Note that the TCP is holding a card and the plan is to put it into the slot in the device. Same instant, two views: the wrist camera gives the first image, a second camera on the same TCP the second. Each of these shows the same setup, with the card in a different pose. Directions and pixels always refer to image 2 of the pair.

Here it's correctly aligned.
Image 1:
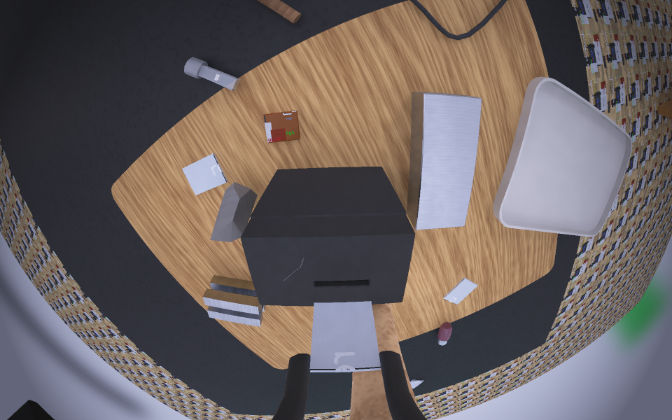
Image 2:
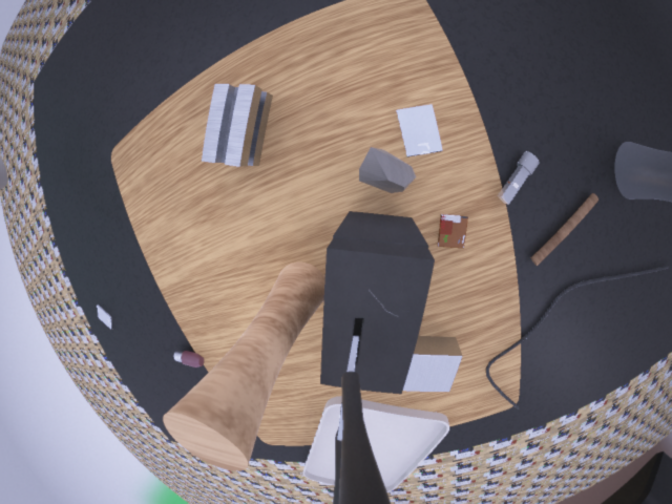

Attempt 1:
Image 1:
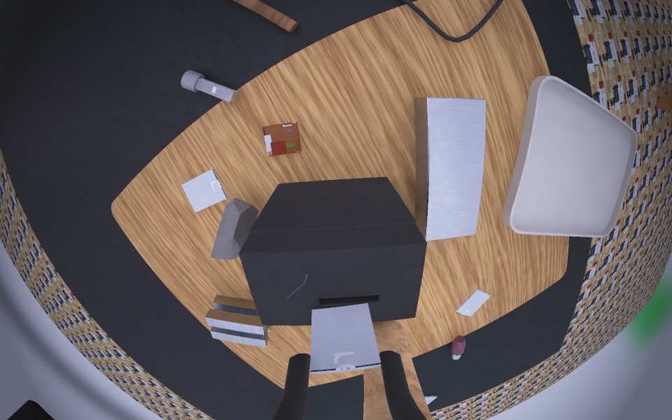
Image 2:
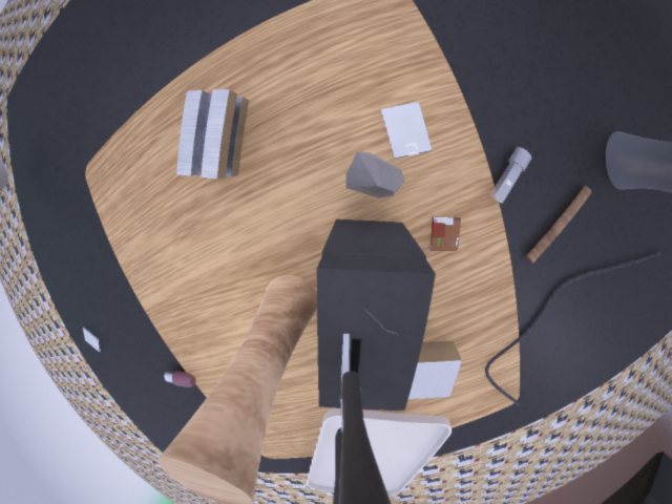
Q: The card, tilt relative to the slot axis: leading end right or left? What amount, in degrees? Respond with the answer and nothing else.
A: left, 2°
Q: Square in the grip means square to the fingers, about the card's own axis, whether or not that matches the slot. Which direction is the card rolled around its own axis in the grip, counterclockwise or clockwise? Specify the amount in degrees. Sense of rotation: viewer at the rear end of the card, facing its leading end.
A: counterclockwise, 5°
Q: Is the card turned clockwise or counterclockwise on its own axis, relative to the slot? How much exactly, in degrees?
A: counterclockwise, 3°
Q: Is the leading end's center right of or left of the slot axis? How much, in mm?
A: left, 3 mm
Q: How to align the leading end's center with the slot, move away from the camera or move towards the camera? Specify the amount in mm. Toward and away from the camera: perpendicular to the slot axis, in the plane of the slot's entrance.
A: away, 4 mm
